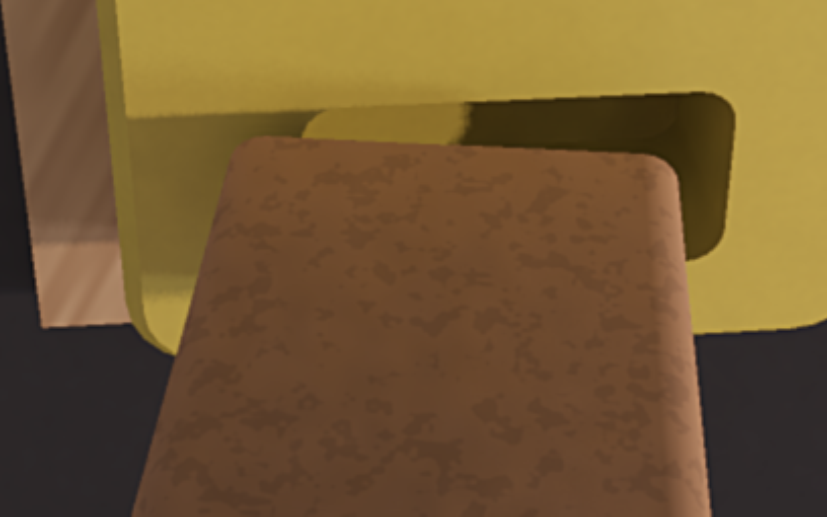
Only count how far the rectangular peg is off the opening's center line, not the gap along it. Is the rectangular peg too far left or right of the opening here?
left
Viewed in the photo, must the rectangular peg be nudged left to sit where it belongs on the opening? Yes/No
No
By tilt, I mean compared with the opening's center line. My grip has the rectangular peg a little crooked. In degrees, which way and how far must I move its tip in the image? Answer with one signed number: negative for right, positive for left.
9°
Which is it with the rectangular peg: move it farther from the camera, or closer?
Move it farther from the camera, 0.8 mm.
